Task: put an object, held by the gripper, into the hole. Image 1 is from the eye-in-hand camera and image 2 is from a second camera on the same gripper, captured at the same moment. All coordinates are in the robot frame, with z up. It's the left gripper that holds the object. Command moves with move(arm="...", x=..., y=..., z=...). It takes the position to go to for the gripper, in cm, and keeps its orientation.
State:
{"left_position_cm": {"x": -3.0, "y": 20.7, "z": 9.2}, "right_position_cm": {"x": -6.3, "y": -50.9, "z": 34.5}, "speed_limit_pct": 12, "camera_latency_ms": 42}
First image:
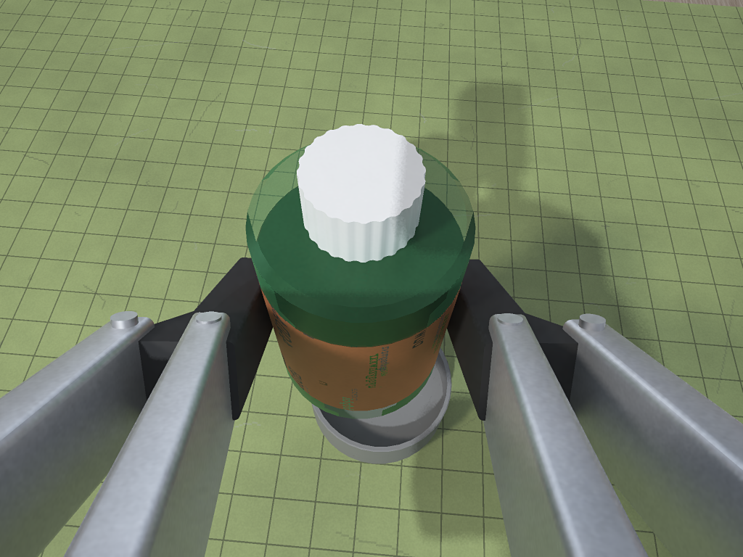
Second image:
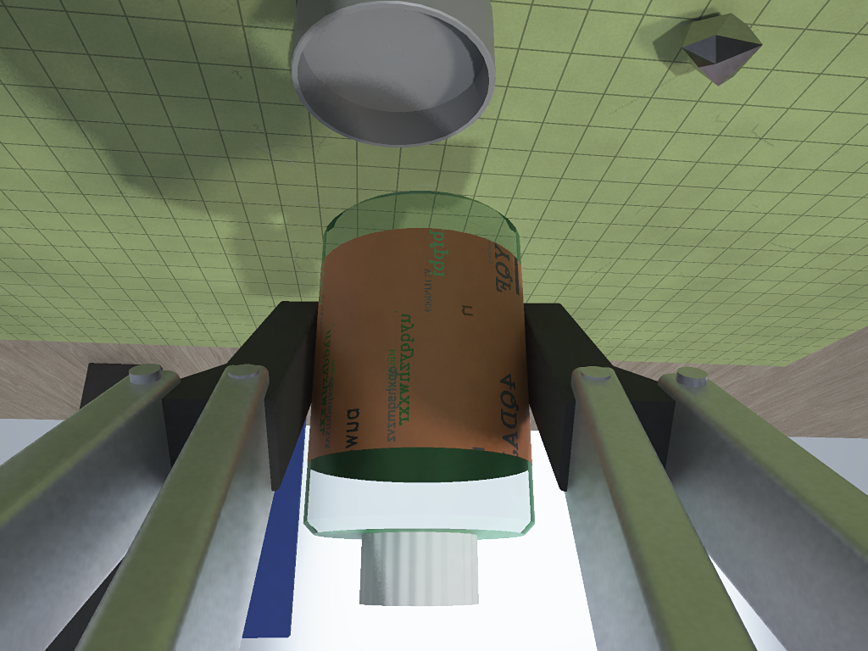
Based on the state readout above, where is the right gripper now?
{"x": -6.3, "y": -50.9, "z": 34.5}
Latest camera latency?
42 ms
